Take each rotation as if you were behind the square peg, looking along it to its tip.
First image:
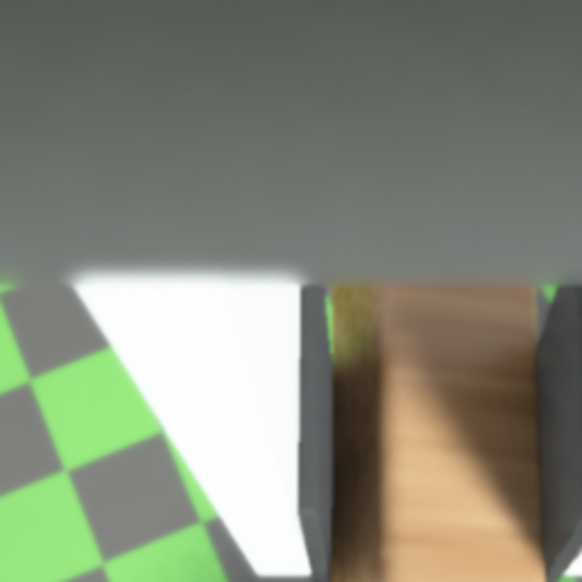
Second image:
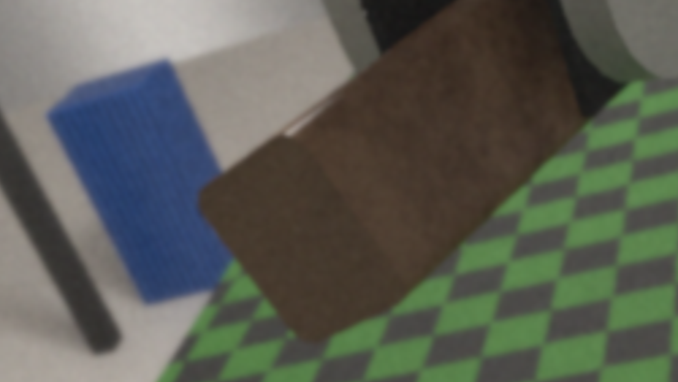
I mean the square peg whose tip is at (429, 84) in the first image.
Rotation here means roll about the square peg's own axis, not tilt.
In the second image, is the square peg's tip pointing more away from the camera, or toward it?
Toward
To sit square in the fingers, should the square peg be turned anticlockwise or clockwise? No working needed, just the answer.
Anticlockwise
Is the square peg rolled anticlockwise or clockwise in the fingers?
Clockwise
